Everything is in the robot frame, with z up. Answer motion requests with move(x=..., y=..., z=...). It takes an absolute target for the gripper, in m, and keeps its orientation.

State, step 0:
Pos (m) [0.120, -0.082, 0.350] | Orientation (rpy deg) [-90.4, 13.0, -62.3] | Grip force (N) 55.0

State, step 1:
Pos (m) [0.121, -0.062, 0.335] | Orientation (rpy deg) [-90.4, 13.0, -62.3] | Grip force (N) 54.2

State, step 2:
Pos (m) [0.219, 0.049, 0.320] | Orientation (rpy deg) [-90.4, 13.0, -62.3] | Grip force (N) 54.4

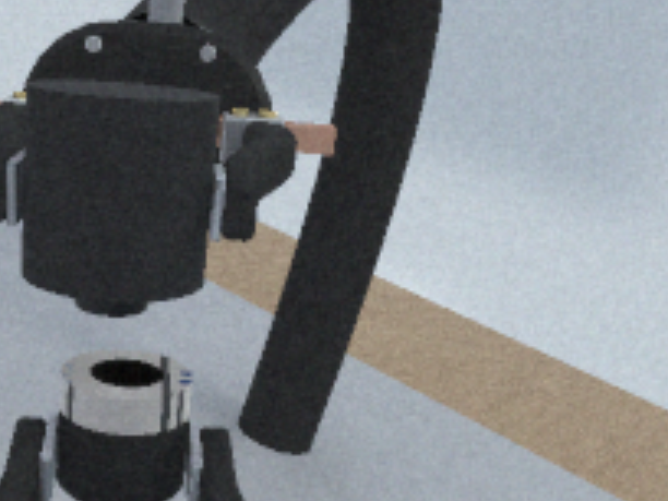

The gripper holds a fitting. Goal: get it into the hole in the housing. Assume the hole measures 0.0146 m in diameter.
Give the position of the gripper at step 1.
[0.121, -0.062, 0.335]
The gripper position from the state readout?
[0.219, 0.049, 0.320]
